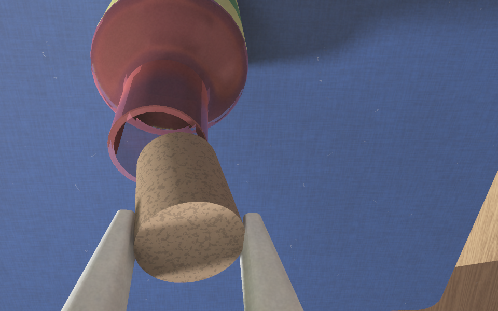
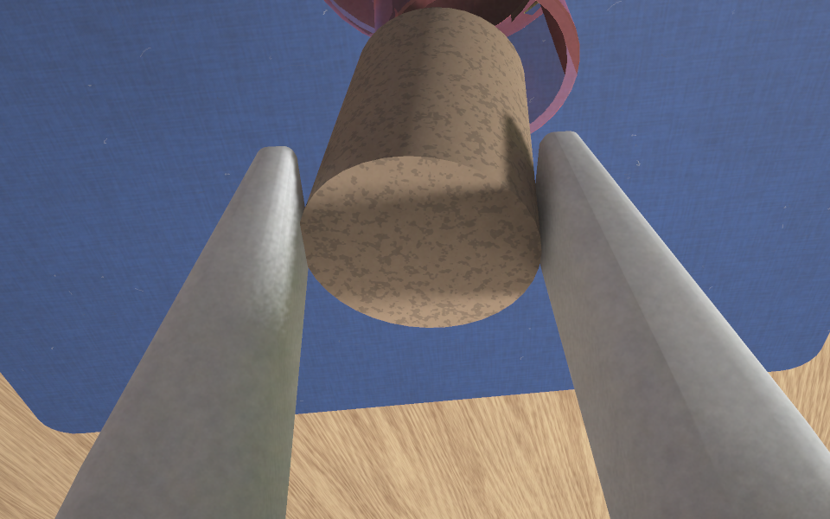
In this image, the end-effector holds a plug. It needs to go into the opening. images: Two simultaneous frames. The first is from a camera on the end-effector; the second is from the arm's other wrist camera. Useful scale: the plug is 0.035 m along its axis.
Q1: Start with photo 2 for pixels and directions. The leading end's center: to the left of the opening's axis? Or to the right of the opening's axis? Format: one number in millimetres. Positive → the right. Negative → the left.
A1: -6.2
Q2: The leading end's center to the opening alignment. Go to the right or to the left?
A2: Right
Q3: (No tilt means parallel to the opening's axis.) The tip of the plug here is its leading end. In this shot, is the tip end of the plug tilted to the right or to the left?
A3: It's tilted to the right.
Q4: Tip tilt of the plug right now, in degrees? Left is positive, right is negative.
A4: -8°
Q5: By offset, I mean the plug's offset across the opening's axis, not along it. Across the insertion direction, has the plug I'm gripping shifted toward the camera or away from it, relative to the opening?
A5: It has shifted toward the camera.
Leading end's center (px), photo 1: (177, 166)
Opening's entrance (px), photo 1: (158, 149)
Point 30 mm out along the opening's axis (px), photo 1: (149, 210)
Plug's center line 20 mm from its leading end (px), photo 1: (184, 206)
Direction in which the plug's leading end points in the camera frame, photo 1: [-0.22, -0.56, 0.80]
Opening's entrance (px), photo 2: (478, 71)
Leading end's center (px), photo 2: (439, 85)
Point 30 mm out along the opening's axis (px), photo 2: (503, 195)
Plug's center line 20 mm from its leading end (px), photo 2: (429, 170)
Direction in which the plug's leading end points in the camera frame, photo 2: [0.09, -0.72, 0.69]
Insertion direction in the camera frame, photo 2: [-0.05, -0.72, 0.70]
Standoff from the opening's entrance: 6.2 mm
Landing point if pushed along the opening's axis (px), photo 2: (436, 63)
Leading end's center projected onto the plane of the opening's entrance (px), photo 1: (178, 155)
